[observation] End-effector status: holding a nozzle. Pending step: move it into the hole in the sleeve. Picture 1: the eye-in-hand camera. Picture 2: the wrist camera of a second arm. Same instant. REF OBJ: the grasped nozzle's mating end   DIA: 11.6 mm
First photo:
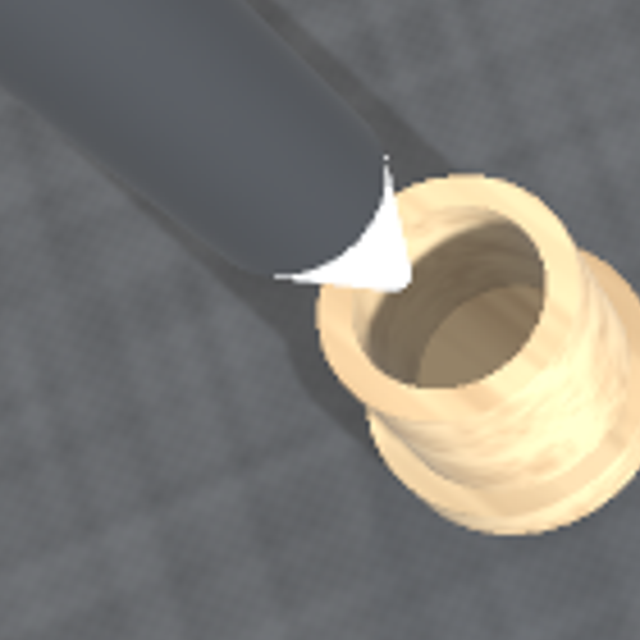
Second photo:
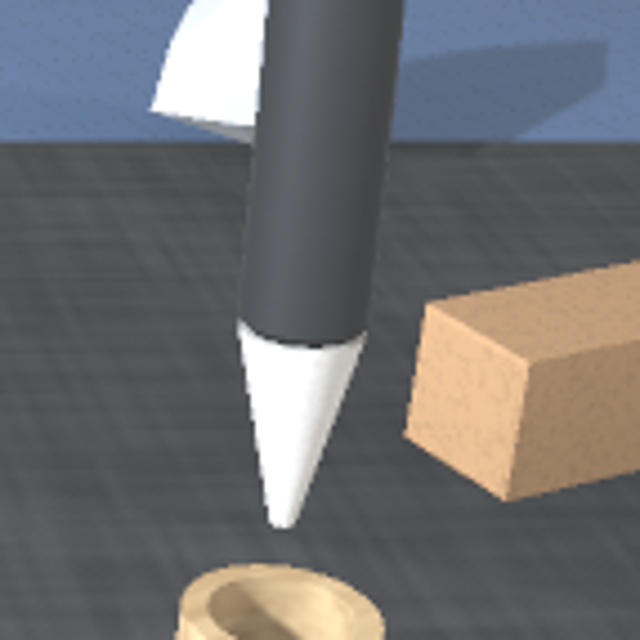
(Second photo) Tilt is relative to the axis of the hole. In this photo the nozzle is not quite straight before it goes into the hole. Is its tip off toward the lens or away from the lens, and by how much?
Toward the lens, 3°

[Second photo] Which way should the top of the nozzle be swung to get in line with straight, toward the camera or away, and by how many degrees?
Toward the camera, 3°

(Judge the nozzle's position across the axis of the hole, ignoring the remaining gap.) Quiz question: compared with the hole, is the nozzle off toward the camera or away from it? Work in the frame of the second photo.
Away from it

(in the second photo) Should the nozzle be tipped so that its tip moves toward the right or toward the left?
Its tip should move toward the left.

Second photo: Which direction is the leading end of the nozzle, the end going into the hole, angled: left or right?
right

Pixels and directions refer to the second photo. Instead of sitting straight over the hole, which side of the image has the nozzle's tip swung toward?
Right

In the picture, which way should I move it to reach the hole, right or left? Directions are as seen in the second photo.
right
